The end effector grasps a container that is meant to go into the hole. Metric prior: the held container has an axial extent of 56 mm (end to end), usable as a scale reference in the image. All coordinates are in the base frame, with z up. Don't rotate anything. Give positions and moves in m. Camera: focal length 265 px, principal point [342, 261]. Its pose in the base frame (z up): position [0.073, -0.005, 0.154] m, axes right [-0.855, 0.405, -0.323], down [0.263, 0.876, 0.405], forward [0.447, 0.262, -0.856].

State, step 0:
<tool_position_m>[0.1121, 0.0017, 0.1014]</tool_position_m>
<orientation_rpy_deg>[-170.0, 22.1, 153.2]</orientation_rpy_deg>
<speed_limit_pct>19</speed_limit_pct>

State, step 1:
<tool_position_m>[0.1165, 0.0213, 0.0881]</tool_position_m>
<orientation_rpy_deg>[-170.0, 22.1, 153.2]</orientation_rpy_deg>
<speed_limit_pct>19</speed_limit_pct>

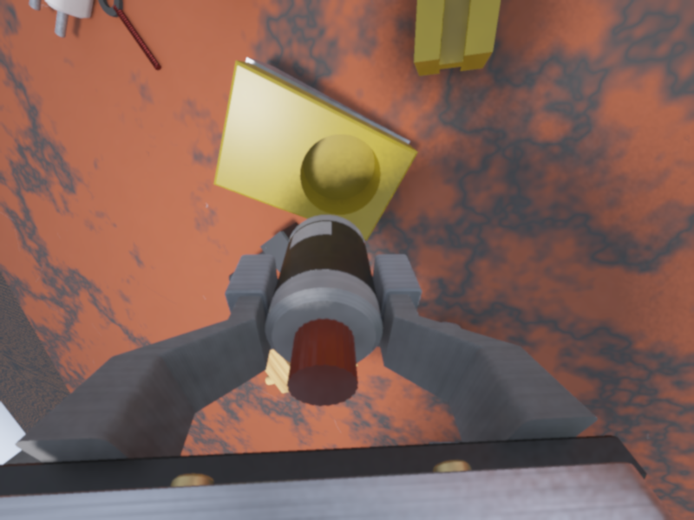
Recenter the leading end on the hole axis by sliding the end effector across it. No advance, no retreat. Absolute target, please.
[0.1031, 0.0094, 0.0885]
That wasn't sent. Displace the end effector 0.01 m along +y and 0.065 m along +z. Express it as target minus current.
[0.0000, 0.0100, 0.0650]
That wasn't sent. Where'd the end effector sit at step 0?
[0.1121, 0.0017, 0.1014]
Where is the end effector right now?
[0.1165, 0.0213, 0.0881]
